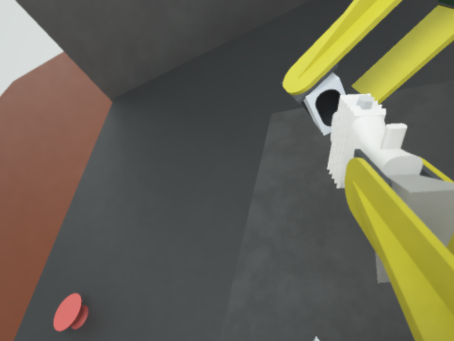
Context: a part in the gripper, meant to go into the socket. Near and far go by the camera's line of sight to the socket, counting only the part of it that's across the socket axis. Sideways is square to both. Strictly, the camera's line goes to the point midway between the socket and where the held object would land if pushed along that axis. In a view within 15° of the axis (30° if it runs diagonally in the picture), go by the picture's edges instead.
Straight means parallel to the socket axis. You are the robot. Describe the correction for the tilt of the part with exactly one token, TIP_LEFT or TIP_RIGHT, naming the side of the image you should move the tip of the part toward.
TIP_LEFT
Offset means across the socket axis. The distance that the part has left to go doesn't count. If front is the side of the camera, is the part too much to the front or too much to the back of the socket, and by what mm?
Too much to the back, 6 mm.
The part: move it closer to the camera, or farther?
Closer
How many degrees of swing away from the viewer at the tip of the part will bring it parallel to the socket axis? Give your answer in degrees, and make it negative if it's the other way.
-5
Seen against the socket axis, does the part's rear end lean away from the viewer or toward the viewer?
toward
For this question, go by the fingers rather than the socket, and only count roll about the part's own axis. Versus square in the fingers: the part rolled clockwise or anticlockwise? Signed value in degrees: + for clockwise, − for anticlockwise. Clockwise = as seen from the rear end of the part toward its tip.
0
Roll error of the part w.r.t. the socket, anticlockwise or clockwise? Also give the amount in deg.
28° clockwise
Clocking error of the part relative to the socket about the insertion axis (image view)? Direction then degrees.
CW 28 deg
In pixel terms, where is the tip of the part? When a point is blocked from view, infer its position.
[336, 119]
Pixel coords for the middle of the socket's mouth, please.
[331, 108]
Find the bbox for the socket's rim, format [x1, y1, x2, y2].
[315, 89, 346, 126]
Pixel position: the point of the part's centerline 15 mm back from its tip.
[349, 136]
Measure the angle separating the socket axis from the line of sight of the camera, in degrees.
40
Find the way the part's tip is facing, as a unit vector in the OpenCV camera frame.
[-0.07, -0.51, 0.86]
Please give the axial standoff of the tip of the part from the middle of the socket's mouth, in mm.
2
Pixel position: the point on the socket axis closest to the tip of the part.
[333, 110]
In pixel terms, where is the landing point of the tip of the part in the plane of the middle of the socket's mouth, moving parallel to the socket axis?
[334, 117]
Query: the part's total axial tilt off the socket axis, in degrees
5
